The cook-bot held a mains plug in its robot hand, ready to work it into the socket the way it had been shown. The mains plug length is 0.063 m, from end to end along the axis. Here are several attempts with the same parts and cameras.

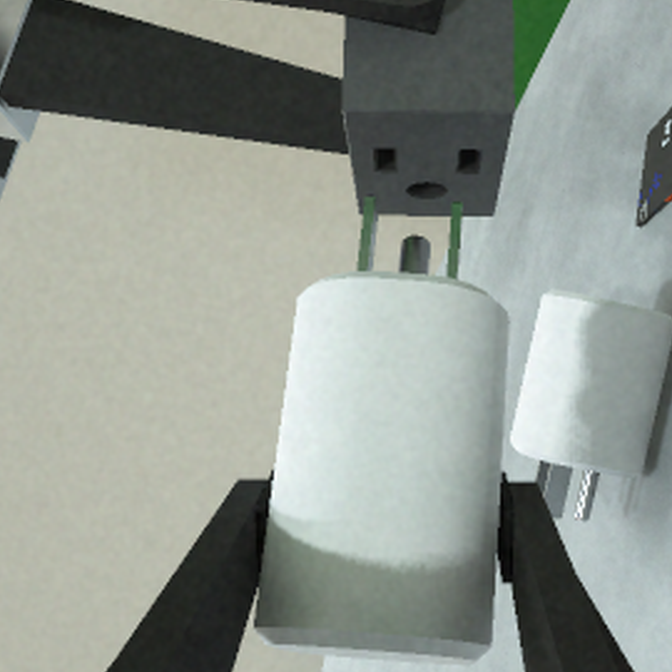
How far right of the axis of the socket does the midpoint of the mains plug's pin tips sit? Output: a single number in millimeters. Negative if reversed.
-1.7
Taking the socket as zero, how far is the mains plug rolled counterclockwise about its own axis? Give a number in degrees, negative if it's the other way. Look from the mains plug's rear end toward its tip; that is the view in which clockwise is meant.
+1
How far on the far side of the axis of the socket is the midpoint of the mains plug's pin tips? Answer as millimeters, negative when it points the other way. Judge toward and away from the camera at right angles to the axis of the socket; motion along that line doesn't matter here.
-1.3

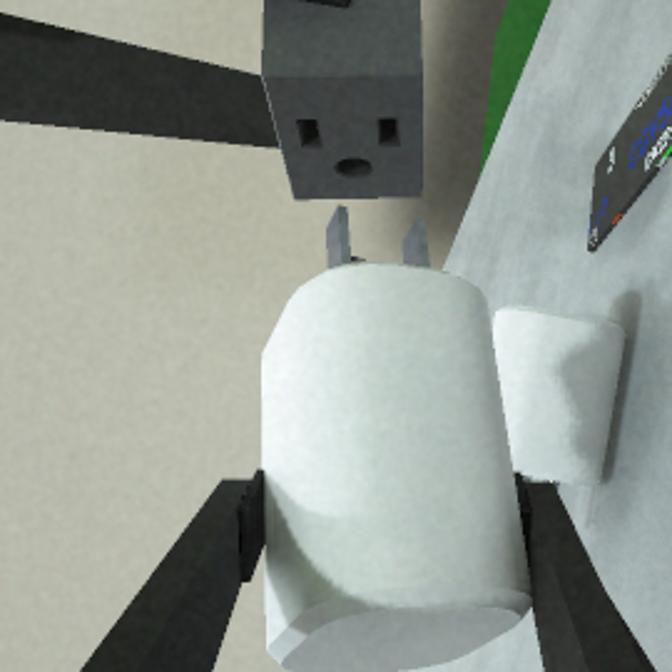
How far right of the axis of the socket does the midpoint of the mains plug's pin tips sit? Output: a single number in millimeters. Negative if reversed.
+2.0
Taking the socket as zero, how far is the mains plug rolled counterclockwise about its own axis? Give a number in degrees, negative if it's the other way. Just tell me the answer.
-23
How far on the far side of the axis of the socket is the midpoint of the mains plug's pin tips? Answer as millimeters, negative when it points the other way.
-0.2

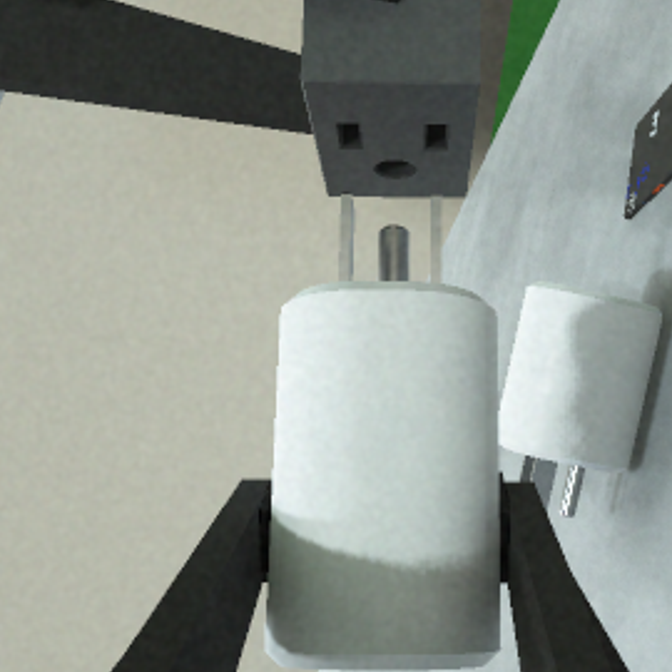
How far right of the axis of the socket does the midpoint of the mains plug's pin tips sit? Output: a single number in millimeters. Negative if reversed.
0.0
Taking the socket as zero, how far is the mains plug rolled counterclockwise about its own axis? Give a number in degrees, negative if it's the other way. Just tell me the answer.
0
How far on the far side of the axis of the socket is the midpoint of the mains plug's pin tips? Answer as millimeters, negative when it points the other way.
0.0

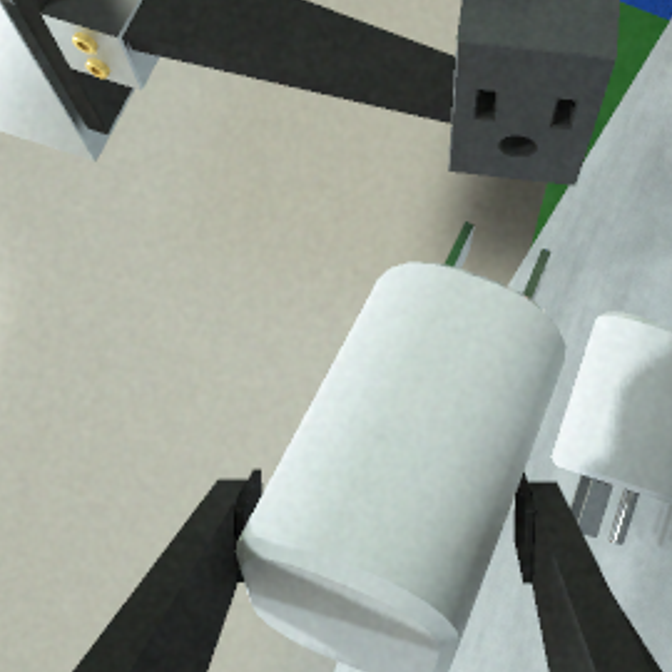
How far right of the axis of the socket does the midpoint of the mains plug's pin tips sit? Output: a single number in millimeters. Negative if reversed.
-1.0
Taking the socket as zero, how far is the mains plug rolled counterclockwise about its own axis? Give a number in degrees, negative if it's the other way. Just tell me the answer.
0
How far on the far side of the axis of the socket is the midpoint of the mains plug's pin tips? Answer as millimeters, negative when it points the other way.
+4.3

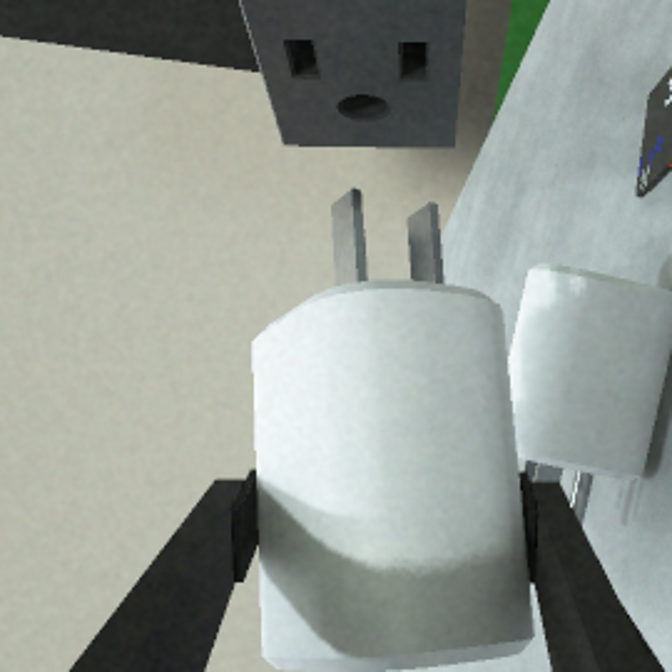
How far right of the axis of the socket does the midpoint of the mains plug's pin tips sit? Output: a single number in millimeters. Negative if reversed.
+1.3
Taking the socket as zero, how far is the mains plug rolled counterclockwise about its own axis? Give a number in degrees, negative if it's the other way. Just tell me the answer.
-32
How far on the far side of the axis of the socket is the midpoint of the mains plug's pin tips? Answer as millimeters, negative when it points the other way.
+29.9

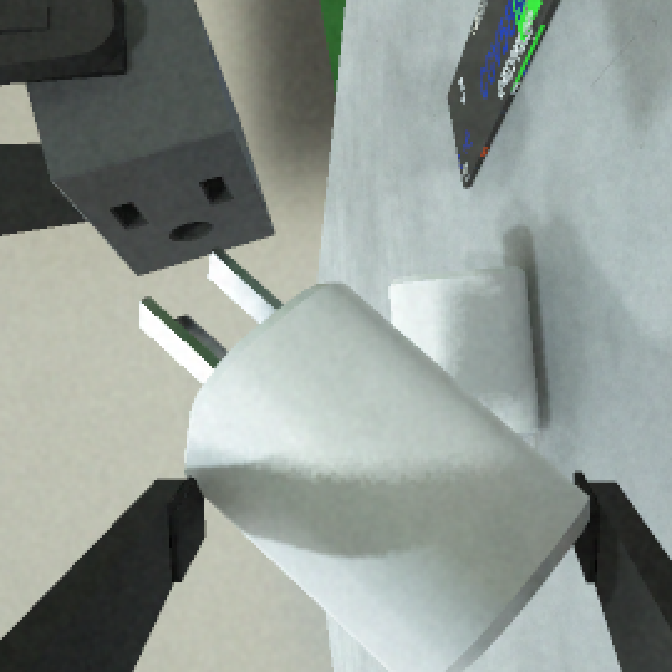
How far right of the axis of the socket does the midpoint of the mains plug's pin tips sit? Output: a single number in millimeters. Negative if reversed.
-4.1
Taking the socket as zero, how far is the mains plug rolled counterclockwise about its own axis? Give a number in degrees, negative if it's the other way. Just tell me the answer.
-22
